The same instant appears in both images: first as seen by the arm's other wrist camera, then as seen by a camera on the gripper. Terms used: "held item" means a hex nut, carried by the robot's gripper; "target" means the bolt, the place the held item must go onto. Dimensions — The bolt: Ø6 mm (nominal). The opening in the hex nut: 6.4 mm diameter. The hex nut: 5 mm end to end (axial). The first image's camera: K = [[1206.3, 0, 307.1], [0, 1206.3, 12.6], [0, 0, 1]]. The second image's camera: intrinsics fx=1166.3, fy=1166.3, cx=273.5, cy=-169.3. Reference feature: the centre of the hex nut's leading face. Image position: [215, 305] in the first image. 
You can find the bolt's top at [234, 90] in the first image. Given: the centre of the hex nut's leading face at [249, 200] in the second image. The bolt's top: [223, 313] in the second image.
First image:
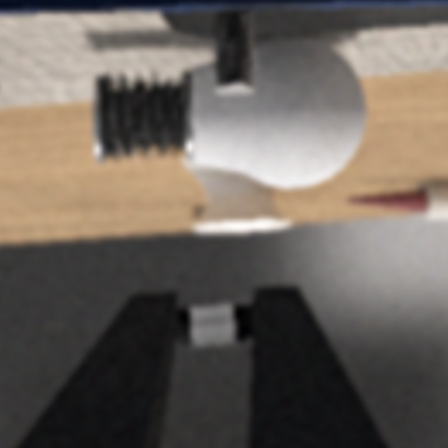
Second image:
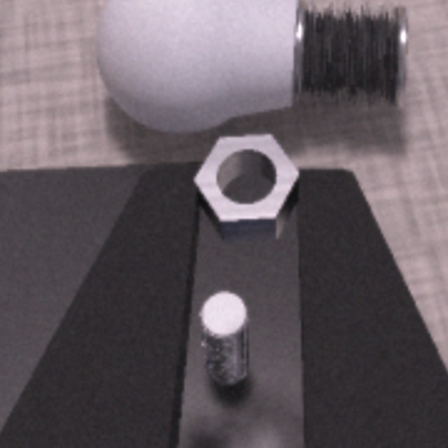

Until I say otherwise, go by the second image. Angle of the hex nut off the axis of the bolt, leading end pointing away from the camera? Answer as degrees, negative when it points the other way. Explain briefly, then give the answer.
If it were straight, the hex nut would be seen about 29° from end-on
It's seen about 28° from end-on
Its back end leans 29 - 28 = 1° closer to the camera, so its leading end points farther from the camera
So: 1
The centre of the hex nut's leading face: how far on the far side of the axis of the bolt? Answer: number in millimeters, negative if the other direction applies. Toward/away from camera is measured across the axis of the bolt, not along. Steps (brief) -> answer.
The second image: leading end at [249, 200], bolt at [223, 313]
The first image: leading end at [215, 305], bolt at [234, 90]
Let g be the gap along the axis, d the offset away from the second image's camera, and s the offset to the right in the second image
s ≈ 3.6 mm
In the second image it looks 11.1 mm out along the axis: 0.42 g + 0.91 d - 0.02 s = 11.1
In the first image it looks 28.9 mm out along the axis: 0.98 g + 0.19 d + 0.02 s = 28.9
Solving: g = 29.7 mm, d = -1.4 mm
So: -1.4
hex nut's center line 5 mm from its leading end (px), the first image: [218, 343]
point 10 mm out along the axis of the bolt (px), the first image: [237, 160]
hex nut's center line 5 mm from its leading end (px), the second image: [246, 176]
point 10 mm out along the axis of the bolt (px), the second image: [221, 276]
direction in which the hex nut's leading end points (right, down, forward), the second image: [0.04, 0.72, 0.70]
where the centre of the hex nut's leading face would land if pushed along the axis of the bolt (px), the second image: [252, 321]
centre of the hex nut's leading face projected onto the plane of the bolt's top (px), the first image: [208, 90]
